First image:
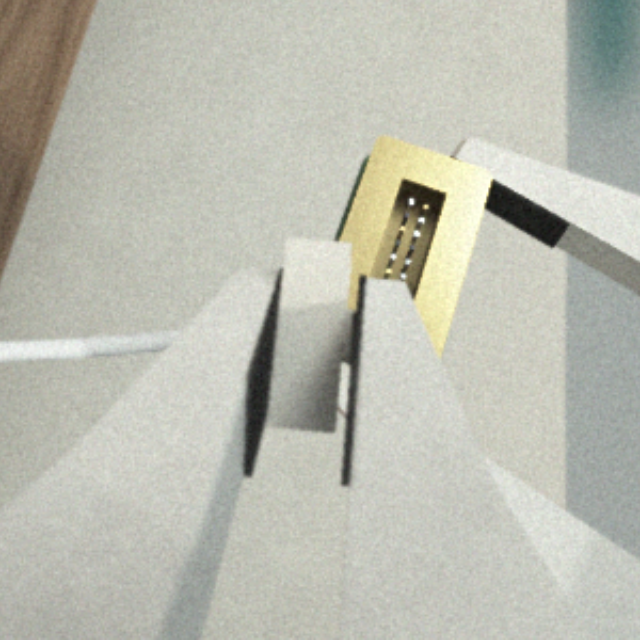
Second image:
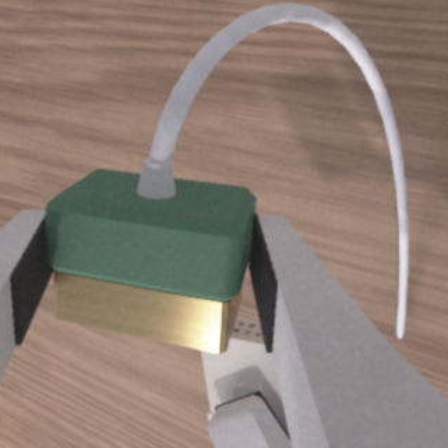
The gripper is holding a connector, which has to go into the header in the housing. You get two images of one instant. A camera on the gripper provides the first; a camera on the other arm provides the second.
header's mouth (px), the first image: (406, 242)
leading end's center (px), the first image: (319, 330)
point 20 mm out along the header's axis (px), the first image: (425, 202)
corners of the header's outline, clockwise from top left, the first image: (402, 177), (447, 193), (410, 312), (362, 295)
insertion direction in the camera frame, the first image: [-0.08, 0.41, 0.91]
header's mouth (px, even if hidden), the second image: (151, 306)
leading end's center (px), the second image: (249, 329)
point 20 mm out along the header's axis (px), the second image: (148, 394)
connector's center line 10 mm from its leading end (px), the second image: (255, 372)
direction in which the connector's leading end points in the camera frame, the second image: [-0.15, -0.98, -0.14]
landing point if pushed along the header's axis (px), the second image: (251, 302)
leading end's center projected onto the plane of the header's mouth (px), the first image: (318, 337)

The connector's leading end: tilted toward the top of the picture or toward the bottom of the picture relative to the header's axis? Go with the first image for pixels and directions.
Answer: up

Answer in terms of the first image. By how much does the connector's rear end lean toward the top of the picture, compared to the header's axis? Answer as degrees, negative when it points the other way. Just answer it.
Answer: -10.4

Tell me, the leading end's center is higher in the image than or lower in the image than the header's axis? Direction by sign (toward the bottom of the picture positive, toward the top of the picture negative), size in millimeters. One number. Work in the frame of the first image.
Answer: +15.3

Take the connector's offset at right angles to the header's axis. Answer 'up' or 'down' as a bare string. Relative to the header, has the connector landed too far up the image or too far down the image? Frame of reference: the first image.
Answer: down

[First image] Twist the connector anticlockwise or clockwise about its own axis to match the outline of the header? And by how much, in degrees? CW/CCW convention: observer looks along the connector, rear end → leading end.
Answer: 14.3° clockwise

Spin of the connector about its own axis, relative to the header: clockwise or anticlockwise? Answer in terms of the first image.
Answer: anticlockwise

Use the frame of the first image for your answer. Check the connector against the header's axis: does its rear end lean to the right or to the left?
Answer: left

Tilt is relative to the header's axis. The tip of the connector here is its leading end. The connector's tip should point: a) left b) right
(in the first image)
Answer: a
